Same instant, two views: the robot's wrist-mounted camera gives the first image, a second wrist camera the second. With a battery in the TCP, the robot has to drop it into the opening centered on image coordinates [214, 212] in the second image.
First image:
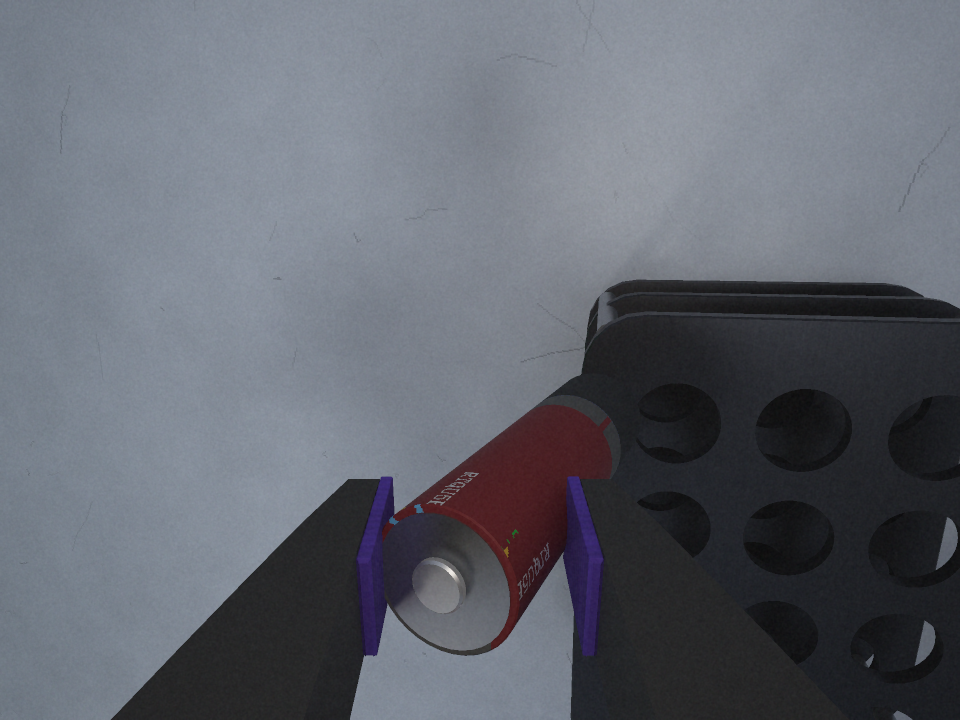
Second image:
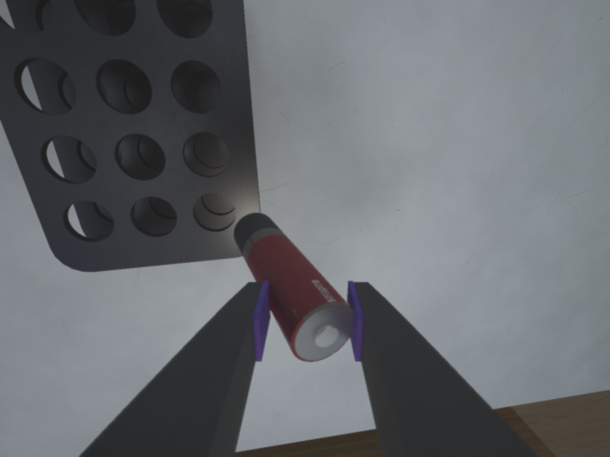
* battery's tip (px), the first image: (595, 416)
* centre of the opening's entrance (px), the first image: (675, 424)
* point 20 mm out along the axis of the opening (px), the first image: (686, 463)
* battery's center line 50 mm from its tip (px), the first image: (496, 523)
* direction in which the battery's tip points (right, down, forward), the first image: [0.43, -0.20, 0.88]
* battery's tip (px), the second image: (254, 231)
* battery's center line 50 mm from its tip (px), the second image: (300, 298)
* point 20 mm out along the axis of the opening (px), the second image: (209, 228)
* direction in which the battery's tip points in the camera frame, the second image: [-0.43, -0.38, 0.82]
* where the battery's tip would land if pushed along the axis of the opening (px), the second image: (254, 221)
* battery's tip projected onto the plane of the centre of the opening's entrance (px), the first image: (596, 395)

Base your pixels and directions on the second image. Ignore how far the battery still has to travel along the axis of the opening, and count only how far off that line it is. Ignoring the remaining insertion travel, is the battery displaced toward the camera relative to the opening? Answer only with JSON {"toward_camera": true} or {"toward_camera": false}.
{"toward_camera": false}

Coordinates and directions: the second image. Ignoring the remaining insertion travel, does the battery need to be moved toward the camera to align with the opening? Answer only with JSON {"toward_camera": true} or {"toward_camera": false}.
{"toward_camera": true}

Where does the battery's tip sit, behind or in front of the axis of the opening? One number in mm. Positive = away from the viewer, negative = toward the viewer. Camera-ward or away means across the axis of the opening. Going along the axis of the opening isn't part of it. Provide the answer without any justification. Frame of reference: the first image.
-9
